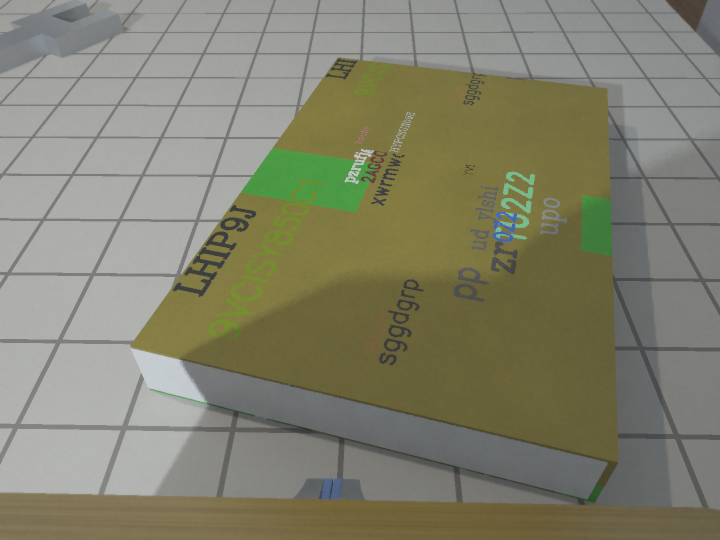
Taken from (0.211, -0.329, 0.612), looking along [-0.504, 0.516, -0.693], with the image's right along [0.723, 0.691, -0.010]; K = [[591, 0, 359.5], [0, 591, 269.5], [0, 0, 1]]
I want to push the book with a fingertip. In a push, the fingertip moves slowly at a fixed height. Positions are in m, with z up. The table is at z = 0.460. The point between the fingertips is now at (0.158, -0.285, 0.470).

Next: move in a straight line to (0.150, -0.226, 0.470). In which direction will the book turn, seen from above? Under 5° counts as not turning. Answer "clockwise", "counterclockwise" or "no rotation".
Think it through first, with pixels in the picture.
The push goes from (333, 491) to (452, 340).
In the picture, it goes mostly up.
The center of mass is at (424, 208).
The push's line passes right of the center of mass.
Pushing up, right of the center of mass, turns it counterclockwise.
Answer: counterclockwise

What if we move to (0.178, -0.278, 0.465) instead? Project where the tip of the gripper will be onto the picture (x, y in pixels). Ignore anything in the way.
(414, 533)
